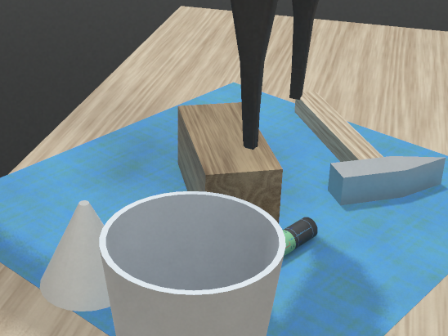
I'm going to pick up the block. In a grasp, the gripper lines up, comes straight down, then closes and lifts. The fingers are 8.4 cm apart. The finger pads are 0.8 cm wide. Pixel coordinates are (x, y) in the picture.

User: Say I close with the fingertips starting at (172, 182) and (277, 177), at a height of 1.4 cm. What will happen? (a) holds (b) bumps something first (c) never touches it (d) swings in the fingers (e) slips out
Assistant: a
